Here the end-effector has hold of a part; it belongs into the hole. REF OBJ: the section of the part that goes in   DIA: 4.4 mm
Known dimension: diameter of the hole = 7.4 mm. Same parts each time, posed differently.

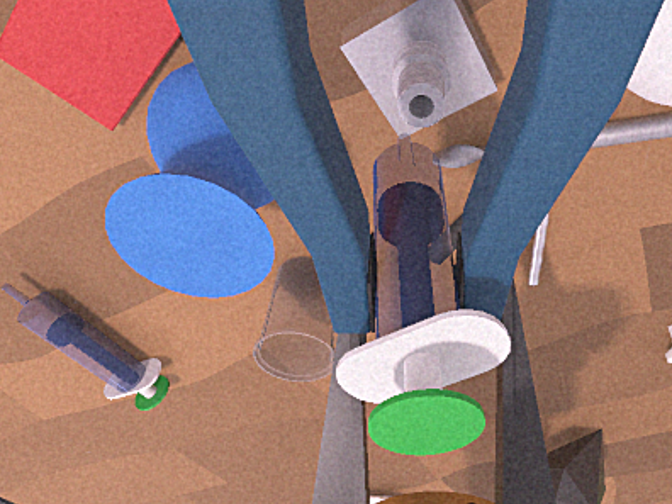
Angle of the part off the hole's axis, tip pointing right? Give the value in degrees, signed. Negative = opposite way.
-3

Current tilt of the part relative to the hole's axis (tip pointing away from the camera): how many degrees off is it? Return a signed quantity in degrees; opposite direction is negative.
-1
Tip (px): (404, 138)
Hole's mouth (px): (421, 106)
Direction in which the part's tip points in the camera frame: [-0.06, -0.78, 0.62]
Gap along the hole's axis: 11 mm

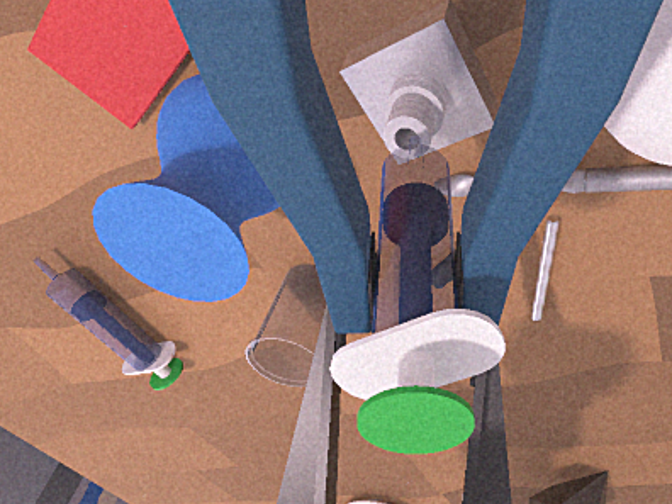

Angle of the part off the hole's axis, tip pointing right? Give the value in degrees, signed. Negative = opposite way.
-9

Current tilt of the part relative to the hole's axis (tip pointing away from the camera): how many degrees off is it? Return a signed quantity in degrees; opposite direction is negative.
3
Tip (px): (415, 141)
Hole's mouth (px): (406, 139)
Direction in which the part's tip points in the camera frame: [0.00, -0.77, 0.63]
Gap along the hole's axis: 3 mm

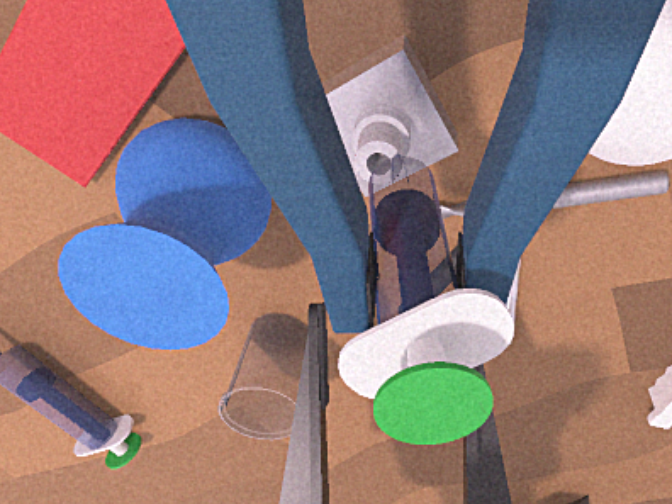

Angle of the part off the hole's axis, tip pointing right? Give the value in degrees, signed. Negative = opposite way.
-6

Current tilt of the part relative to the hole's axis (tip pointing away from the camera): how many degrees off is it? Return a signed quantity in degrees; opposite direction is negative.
1
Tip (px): (397, 159)
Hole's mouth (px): (378, 164)
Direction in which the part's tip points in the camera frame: [-0.09, -0.70, 0.71]
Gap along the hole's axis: 1 mm

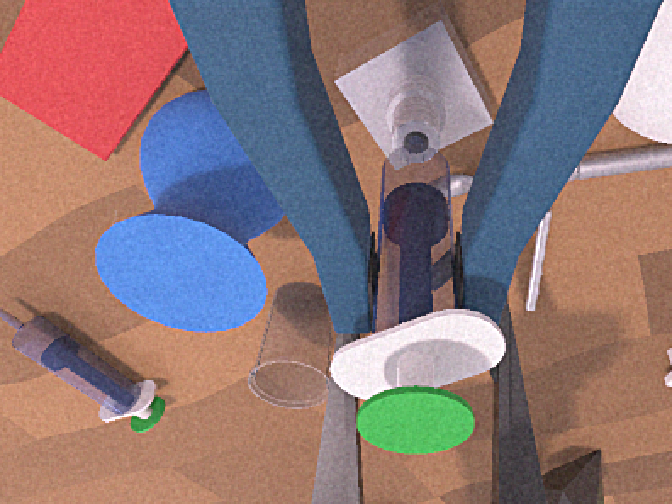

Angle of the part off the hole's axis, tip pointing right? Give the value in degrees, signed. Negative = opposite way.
0

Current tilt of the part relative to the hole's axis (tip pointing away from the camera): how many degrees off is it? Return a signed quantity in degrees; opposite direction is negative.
0
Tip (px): (415, 141)
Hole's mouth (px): (416, 142)
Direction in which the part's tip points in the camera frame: [0.00, -0.77, 0.63]
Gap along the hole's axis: 1 mm

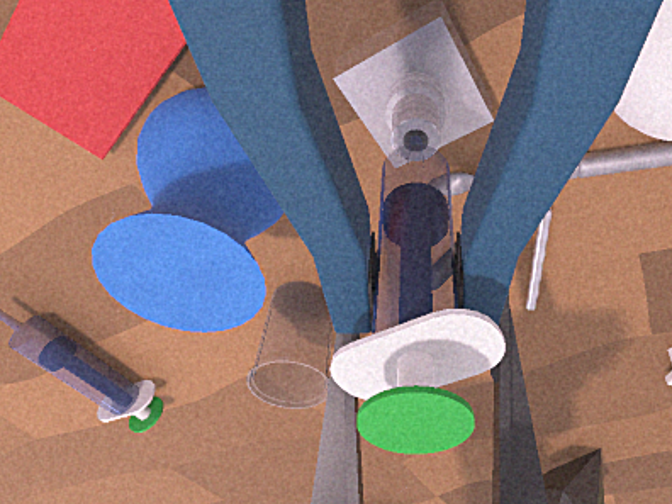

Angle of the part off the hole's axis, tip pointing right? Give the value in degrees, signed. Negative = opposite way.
0

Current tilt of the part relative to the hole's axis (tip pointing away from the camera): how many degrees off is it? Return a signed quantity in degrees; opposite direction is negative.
0
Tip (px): (415, 141)
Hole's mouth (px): (415, 141)
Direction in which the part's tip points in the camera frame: [0.00, -0.77, 0.63]
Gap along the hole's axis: 0 mm

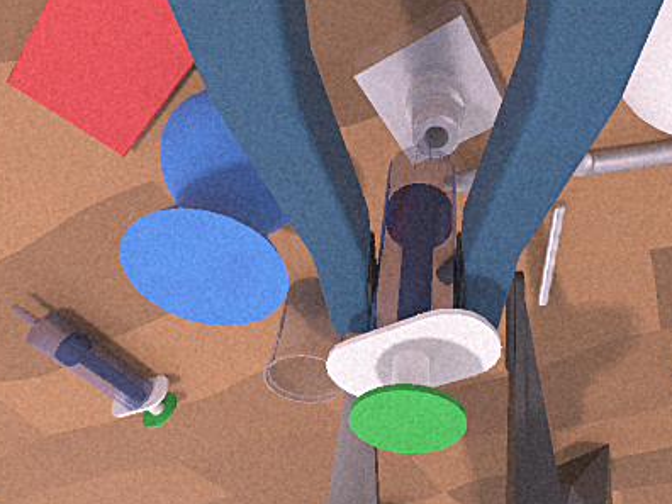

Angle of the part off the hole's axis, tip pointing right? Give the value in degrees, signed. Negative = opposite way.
2

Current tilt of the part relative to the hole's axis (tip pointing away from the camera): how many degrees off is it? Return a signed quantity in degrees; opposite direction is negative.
1
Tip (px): (423, 142)
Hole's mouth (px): (436, 137)
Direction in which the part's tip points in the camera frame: [0.04, -0.77, 0.64]
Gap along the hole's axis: 4 mm

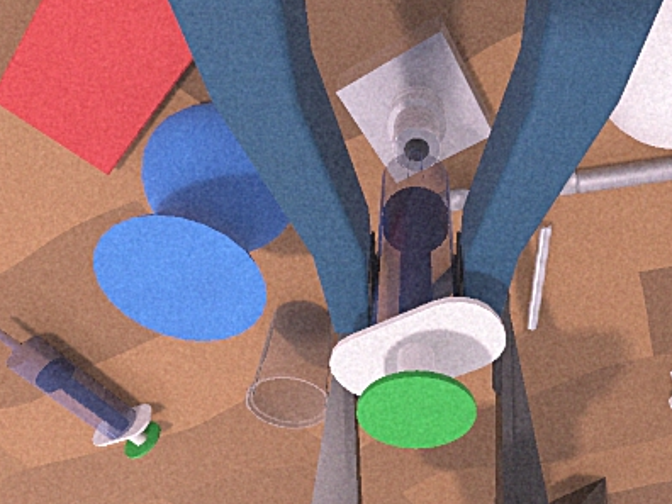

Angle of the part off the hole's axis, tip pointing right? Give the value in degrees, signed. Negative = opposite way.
0

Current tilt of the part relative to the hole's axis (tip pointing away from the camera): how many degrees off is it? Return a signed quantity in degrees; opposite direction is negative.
0
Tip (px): (415, 153)
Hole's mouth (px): (416, 149)
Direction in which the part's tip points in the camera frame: [0.00, -0.73, 0.69]
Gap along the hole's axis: 0 mm

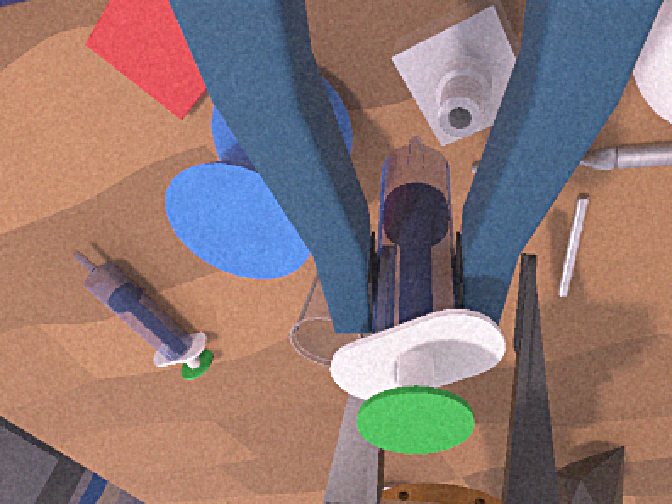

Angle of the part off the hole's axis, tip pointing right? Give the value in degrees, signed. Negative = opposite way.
-7
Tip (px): (415, 141)
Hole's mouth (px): (459, 118)
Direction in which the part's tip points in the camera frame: [0.00, -0.77, 0.63]
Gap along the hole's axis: 21 mm
